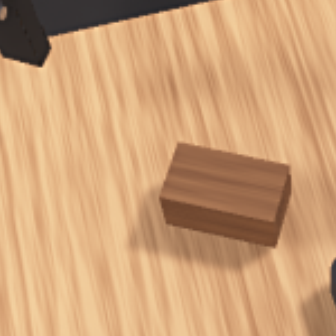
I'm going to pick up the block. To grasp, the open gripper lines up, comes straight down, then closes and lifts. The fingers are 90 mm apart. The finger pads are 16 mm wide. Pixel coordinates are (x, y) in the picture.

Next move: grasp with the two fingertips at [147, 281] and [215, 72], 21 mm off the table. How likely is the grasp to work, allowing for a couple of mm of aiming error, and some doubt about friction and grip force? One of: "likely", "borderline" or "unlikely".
borderline
